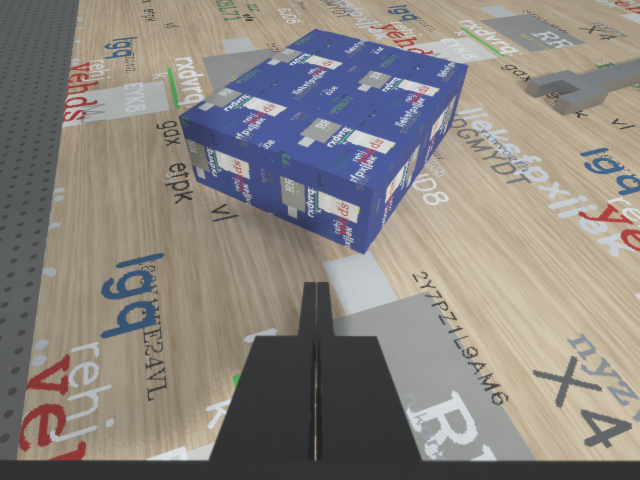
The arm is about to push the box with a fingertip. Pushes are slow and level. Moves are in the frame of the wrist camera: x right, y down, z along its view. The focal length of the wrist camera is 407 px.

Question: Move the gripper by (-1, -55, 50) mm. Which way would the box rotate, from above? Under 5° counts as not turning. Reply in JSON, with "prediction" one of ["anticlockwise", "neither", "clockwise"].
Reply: {"prediction": "neither"}
